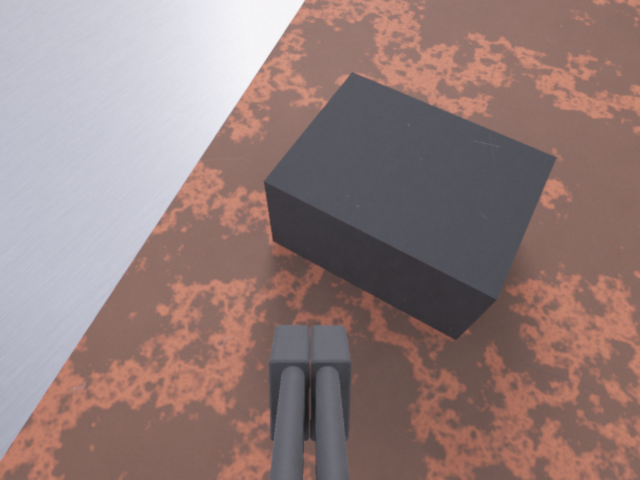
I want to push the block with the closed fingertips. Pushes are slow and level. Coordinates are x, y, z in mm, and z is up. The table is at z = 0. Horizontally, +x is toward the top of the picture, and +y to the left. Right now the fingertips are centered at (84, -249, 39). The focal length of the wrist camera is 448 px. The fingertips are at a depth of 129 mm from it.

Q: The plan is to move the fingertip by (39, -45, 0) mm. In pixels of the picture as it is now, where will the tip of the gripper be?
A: (447, 245)

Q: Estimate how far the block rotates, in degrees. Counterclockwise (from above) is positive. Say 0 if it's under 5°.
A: 20

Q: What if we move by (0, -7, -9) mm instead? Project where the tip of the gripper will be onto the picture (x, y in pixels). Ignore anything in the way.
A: (331, 369)

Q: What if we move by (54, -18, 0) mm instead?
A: (363, 204)
